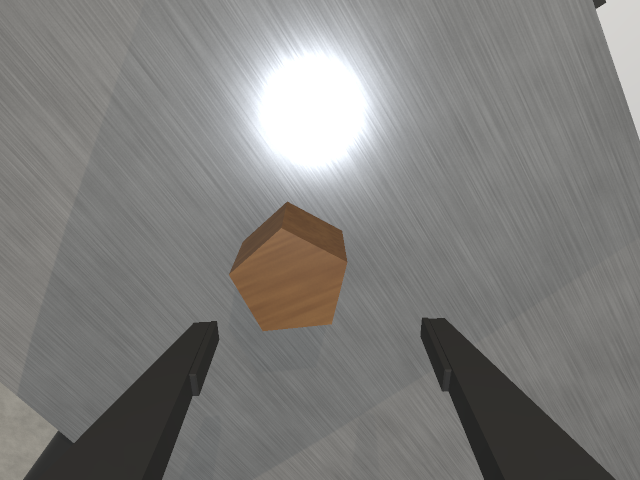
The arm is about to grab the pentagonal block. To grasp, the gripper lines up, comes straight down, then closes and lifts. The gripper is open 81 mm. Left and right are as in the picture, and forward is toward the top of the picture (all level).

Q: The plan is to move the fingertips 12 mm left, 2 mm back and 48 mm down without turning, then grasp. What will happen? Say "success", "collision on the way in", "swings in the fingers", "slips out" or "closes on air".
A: success

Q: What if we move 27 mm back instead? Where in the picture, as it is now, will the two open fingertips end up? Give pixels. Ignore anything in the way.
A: [224, 383] and [414, 380]

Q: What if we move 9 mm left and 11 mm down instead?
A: [202, 314] and [392, 311]

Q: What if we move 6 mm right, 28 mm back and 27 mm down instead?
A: [248, 346] and [415, 343]

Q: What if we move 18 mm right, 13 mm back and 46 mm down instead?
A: [275, 298] and [432, 295]
